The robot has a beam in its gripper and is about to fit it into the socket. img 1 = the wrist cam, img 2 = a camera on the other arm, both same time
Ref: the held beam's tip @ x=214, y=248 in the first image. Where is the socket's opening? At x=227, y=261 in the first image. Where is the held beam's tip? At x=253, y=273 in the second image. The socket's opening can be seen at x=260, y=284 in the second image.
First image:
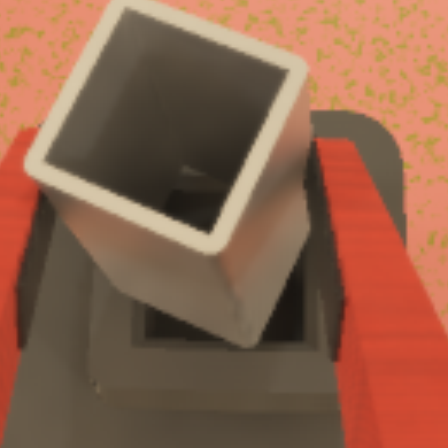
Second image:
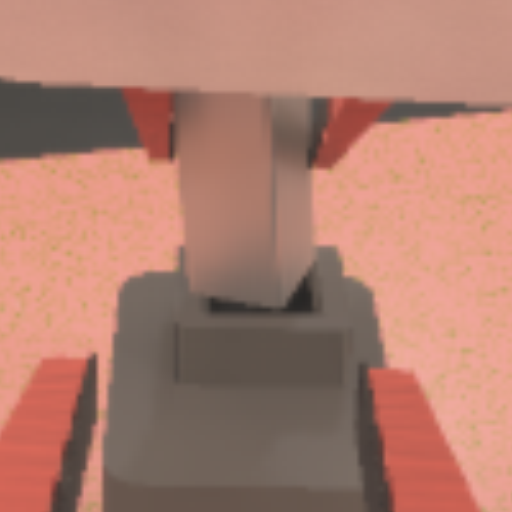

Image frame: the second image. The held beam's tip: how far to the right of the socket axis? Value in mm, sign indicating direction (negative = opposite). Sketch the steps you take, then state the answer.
Tip at x=253, y=273, socket at x=260, y=284
Gap along the axis ≈ 1.7 mm
Pushed straight in, it lands at x=252, y=281
Its miss has a component of 8.2 px to the left
Scale that way ≈ 5.02 px/mm
Offset = 8.2 / 5.02 = 1.6 mm
Answer: -1.6
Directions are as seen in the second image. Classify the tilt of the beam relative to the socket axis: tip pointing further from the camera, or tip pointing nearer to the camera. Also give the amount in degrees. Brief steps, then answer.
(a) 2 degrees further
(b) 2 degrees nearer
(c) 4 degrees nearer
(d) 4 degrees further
If it were straight, the beam would be seen about 61° from end-on
It's seen about 57° from end-on
Its back end leans 61 - 57 = 4° nearer to the camera, so its tip points further from the camera
Answer: d
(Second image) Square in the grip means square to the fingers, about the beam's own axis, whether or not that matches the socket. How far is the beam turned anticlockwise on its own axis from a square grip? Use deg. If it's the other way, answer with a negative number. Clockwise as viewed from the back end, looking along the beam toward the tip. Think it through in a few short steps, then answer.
Across its tip, its midline runs from x=207, y=265 to x=300, y=281
Square in the fingers, that would run from x=203, y=277 to x=303, y=270
So it's rolled about 24° clockwise
Answer: -24
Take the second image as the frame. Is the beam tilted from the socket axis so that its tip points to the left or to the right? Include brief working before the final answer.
Tip at x=253, y=273
30 mm back along its center line: x=243, y=139
If it were straight, that would be at x=259, y=134
The difference has a component of 15.5 px to the left
At about 5.34 px/mm, that's 15.5 / 5.34 = 2.9 mm
Its back end leans asin(2.9 / 30) = 6° that way, so its tip points to the right
Answer: Right
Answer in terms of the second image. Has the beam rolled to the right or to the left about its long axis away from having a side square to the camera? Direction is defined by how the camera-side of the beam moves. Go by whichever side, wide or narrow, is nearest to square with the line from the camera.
Left
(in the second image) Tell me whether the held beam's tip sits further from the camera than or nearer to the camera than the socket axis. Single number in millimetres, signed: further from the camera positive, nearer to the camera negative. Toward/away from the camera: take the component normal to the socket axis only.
1.0
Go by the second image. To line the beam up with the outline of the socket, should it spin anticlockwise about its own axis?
Yes
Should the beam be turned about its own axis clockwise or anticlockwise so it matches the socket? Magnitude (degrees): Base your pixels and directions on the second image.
24 degrees anticlockwise
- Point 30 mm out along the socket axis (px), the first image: x=231, y=171
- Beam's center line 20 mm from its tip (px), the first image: x=197, y=201
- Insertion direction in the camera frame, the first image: [0.03, 0.44, 0.90]
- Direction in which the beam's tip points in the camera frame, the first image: [0.13, 0.38, 0.92]
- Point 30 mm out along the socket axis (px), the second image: x=267, y=145
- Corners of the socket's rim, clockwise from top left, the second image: x=209, y=258, x=308, y=260, x=315, y=311, x=210, y=309
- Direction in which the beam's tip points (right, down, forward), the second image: [0.08, 0.81, 0.57]
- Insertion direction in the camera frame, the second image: [-0.02, 0.85, 0.52]
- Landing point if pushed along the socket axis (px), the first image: x=214, y=252
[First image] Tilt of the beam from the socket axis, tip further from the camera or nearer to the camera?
Further
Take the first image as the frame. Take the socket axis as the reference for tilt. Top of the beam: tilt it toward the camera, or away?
Away
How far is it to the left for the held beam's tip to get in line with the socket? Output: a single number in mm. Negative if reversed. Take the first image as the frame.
-1.6
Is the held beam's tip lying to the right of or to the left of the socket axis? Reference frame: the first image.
Left
